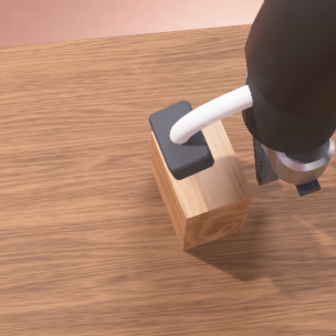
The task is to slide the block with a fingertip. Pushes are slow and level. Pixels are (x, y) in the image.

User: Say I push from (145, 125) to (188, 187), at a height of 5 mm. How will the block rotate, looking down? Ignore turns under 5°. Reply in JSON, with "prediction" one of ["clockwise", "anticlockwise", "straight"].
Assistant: {"prediction": "straight"}
